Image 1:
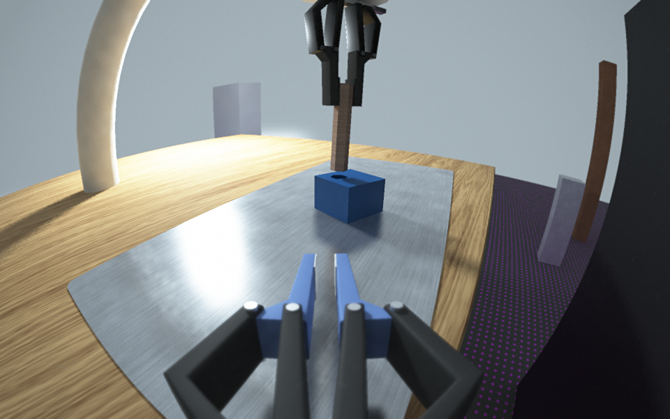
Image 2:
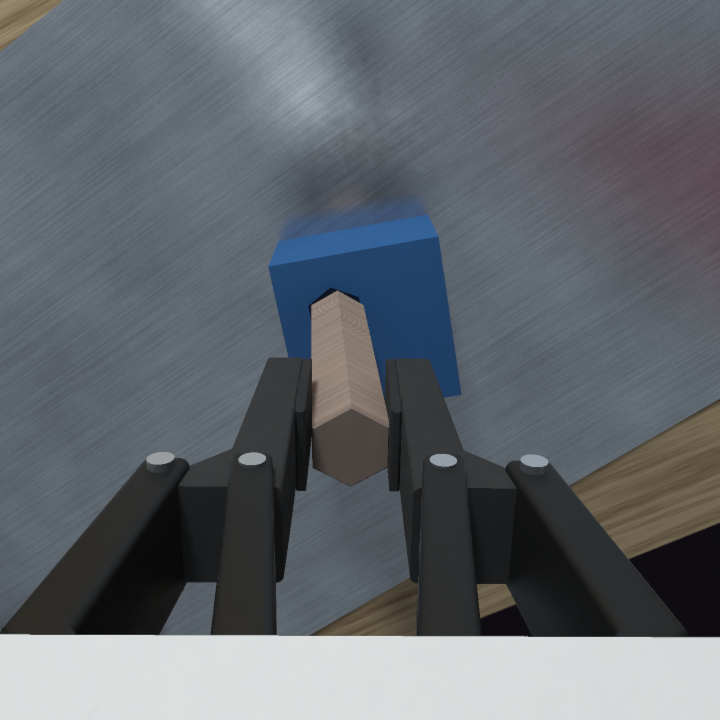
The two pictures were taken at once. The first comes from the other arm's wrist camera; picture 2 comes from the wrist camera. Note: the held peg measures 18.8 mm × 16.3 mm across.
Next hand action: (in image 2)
Tilt the held peg's rear end 3 deg to the left, pivoting on its tip. Turn it 11 deg anticlockwise, as seen from its rear end. Move the held peg 1 mm further from the camera. Then push it straight in.
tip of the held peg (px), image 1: (338, 169)
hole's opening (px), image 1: (338, 176)
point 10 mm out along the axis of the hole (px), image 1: (339, 167)
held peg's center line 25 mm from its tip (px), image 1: (340, 146)
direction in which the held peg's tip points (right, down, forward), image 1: [-0.06, 0.94, 0.34]
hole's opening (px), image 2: (336, 315)
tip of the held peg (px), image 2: (337, 319)
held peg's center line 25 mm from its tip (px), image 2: (340, 344)
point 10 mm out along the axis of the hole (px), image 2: (335, 325)
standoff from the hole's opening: 7 mm
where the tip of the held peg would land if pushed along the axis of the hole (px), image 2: (337, 312)
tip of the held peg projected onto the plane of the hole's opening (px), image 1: (338, 176)

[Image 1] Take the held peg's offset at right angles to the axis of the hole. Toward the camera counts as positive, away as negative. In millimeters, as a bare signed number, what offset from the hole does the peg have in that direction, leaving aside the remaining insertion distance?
-1

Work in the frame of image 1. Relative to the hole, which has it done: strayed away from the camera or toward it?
away
